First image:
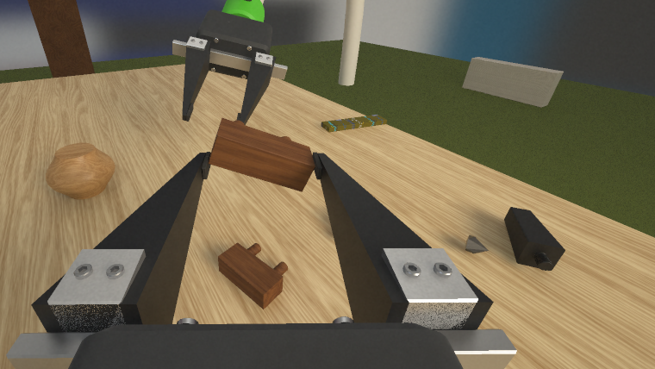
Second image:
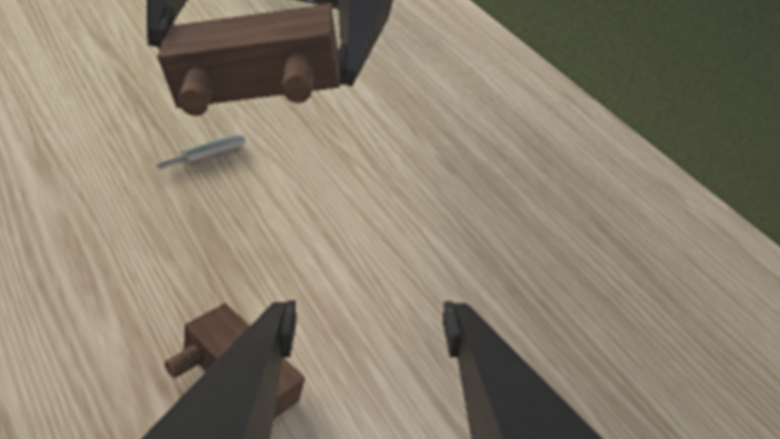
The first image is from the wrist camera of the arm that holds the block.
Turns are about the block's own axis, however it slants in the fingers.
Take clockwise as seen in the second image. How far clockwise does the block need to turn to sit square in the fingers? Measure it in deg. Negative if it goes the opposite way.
+20
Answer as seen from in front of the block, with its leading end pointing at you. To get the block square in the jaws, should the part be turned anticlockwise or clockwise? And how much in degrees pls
Clockwise, 20°
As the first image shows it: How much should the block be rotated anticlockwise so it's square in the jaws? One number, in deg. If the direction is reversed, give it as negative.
+20
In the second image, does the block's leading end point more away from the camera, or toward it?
Toward
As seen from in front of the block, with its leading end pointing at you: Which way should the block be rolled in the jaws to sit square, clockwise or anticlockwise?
Clockwise
